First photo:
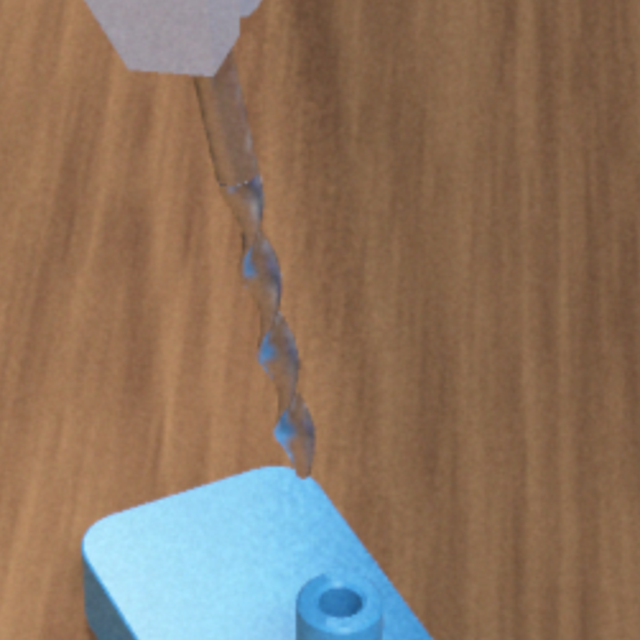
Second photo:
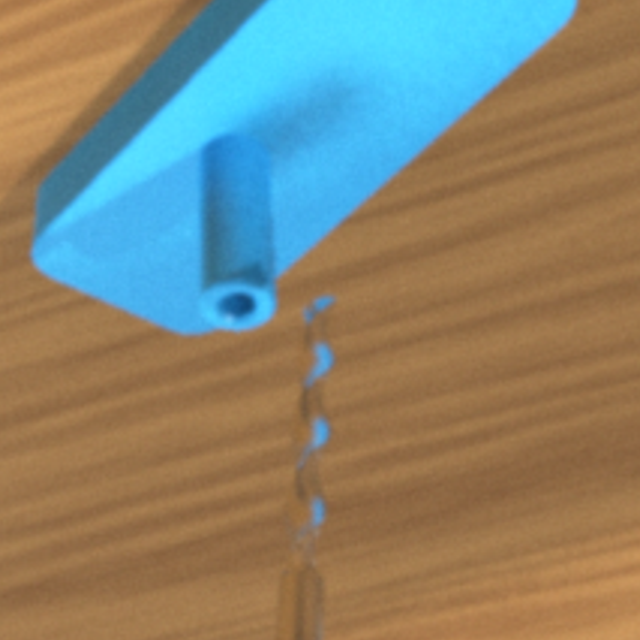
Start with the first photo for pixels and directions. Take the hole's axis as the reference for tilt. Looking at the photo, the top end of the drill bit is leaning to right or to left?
left

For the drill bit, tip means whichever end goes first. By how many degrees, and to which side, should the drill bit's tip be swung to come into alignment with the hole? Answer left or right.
10 degrees, left

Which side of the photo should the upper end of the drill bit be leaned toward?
The right.

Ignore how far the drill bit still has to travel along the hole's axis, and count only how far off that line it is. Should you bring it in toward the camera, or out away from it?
In toward the camera

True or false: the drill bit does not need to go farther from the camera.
True

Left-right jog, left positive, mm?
-3.7 mm

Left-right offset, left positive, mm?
3.7 mm

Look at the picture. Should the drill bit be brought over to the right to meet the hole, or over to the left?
right
